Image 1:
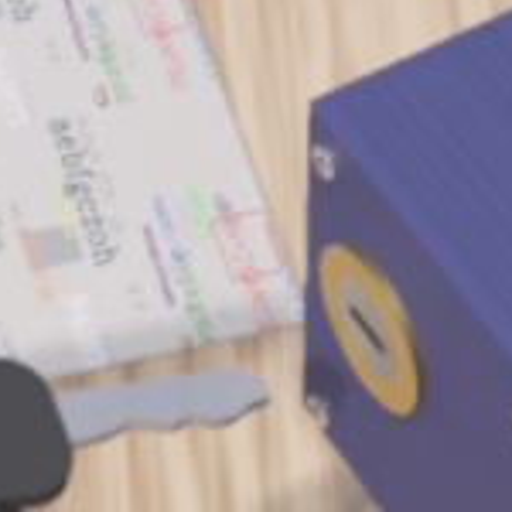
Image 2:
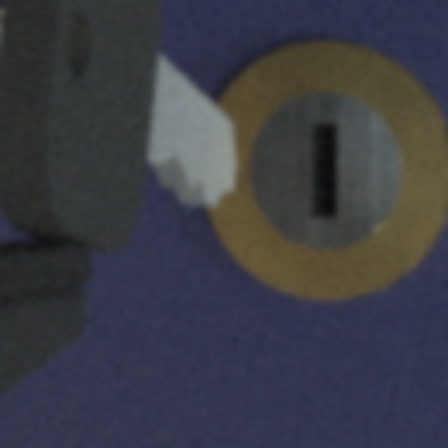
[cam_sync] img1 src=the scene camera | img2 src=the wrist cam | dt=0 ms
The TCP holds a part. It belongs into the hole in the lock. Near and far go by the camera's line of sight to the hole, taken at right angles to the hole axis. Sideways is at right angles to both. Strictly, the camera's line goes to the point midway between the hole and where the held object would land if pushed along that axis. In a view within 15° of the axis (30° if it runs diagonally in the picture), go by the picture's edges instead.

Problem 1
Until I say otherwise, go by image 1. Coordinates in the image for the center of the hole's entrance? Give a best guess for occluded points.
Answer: (367, 329)
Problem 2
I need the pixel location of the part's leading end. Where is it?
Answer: (267, 393)
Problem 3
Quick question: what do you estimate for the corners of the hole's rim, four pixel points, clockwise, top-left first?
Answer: (350, 301), (385, 346), (384, 358), (350, 313)
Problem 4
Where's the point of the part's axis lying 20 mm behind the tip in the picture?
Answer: (116, 415)
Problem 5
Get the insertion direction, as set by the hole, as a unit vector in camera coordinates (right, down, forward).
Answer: [0.88, -0.34, 0.35]
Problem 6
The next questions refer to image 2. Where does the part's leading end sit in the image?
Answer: (222, 175)
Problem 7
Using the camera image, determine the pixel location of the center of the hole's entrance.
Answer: (325, 171)
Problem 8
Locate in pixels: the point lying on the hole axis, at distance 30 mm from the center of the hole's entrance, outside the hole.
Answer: (172, 179)
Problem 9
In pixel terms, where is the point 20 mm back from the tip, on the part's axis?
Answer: (159, 126)
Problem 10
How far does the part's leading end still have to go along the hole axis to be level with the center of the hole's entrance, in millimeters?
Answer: 14.6 mm
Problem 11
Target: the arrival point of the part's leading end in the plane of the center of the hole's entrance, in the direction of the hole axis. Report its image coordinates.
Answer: (291, 171)
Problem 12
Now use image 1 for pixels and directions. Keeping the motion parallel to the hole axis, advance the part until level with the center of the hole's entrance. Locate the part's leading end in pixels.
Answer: (367, 345)
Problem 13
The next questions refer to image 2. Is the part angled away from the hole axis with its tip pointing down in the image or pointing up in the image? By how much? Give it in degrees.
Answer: 10 deg down
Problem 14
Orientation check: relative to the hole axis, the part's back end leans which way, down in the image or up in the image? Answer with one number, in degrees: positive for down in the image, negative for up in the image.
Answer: -10
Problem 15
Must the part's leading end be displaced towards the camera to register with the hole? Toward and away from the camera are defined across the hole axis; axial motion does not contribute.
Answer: yes
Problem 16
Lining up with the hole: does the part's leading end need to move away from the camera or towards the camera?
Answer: towards
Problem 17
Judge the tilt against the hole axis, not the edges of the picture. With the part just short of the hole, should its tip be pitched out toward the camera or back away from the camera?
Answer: Out toward the camera
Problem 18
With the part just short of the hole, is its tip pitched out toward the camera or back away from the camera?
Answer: Back away from the camera
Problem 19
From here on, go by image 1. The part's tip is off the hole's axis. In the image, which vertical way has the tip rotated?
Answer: Down
